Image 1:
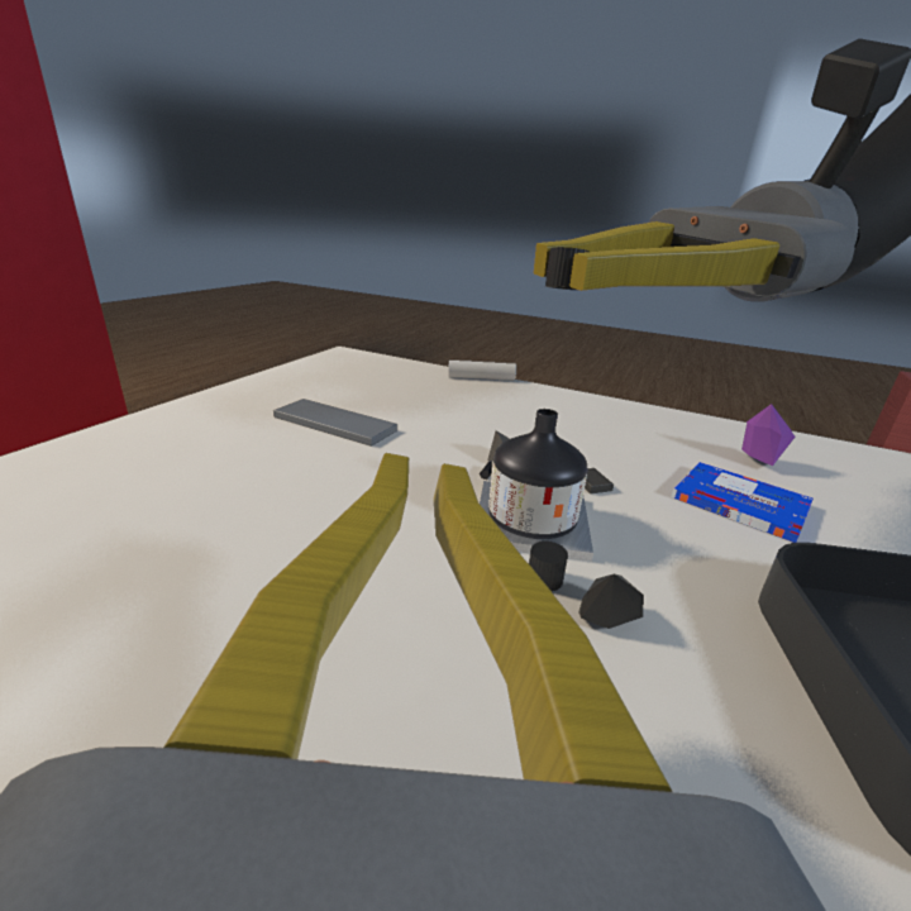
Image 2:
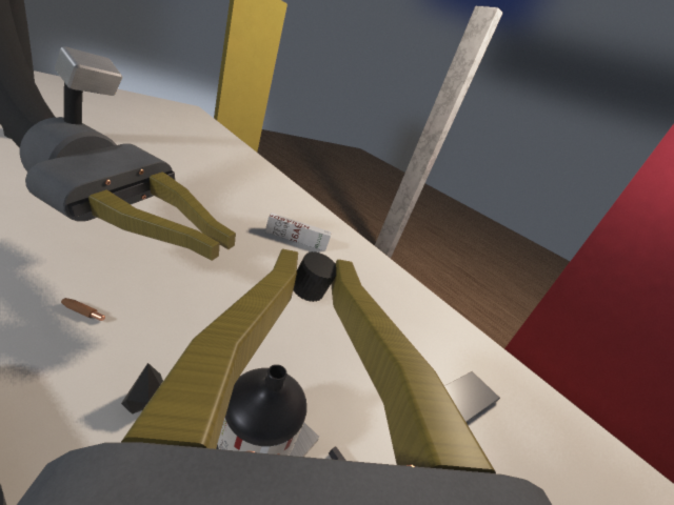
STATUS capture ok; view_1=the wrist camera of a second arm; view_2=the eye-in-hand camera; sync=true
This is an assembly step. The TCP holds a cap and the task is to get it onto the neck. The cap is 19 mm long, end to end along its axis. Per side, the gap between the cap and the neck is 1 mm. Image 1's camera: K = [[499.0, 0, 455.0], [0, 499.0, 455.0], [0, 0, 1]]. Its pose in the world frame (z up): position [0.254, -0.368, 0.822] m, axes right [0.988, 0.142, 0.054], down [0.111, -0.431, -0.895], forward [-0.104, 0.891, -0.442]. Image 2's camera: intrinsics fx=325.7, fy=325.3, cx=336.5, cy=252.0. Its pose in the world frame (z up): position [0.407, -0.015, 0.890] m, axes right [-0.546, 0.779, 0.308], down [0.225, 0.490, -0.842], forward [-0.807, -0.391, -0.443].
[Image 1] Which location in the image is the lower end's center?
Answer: x=564, y=288

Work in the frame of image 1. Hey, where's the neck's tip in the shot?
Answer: x=547, y=412

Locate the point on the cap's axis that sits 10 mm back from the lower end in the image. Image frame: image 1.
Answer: x=567, y=268

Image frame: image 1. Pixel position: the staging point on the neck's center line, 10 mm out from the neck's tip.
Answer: x=549, y=395

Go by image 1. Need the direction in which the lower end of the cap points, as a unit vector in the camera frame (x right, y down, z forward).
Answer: [-0.11, 0.96, 0.27]

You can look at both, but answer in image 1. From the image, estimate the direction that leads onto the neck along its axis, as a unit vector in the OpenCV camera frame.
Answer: [-0.05, 0.90, 0.44]

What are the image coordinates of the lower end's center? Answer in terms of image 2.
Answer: x=307, y=288

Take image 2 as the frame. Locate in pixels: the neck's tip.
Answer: x=277, y=371

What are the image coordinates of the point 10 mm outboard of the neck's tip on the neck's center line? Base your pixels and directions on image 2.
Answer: x=281, y=361

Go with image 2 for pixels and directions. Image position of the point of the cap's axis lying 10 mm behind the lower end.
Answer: x=314, y=275

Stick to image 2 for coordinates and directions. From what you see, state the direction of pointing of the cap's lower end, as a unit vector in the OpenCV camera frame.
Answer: [-0.43, 0.73, 0.53]

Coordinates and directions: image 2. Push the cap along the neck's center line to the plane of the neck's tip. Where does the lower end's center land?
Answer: x=279, y=372

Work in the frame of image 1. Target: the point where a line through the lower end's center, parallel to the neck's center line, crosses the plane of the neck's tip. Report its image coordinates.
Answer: x=546, y=411

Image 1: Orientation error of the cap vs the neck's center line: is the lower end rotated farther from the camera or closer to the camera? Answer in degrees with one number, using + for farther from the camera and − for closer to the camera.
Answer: -11

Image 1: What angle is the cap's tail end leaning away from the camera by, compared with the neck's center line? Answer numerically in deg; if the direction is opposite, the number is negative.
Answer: 11

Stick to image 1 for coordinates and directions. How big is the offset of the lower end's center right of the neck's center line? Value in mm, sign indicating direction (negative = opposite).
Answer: -0.7
